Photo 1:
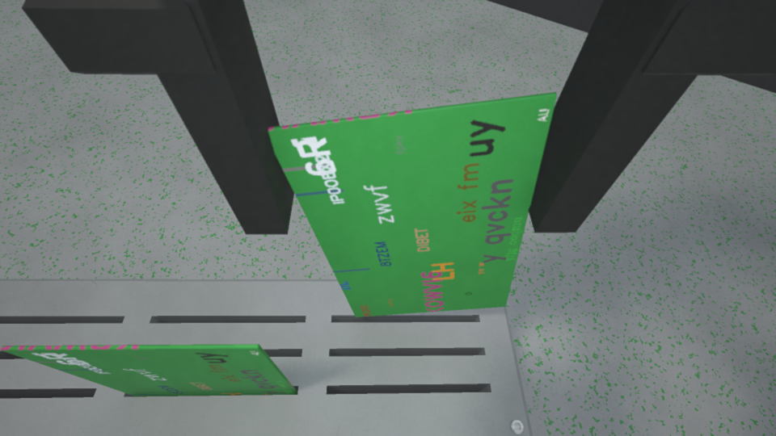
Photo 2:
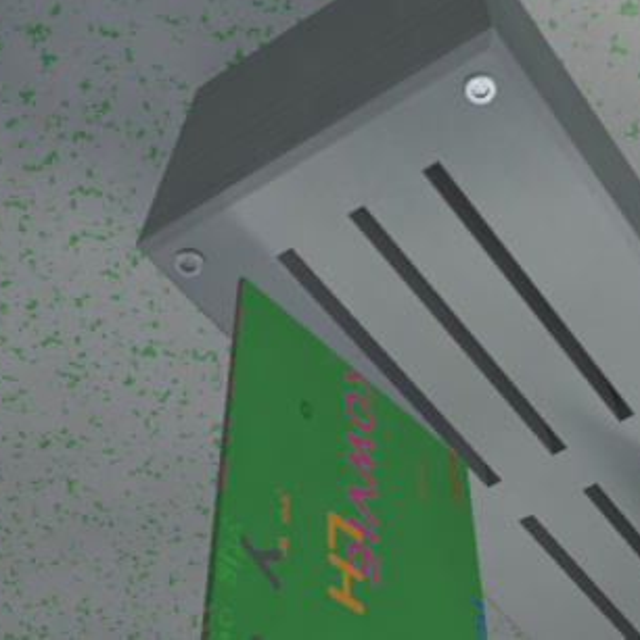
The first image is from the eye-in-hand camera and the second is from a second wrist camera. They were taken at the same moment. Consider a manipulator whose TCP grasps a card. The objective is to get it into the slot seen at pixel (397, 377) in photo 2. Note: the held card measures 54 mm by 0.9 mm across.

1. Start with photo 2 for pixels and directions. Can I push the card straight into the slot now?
No. Swing the card's rear end 2° to the left and 11° toward the viewer, pivoting on its tip. Move the card 5 mm to the right and 6 mm away from the viewer. Then slide it straight in.
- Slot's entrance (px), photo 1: (406, 318)
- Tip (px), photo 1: (429, 311)
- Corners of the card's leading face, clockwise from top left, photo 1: (359, 314), (501, 304), (501, 307), (359, 317)
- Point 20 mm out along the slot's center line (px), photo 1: (411, 297)
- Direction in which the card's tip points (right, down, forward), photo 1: [0.14, 0.62, 0.77]
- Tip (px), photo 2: (364, 379)
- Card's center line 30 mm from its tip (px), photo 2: (371, 599)
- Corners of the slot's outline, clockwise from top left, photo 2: (275, 256), (291, 247), (502, 481), (487, 488)
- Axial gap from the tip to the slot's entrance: 7 mm
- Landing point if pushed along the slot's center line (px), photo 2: (365, 345)
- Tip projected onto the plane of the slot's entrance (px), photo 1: (426, 317)
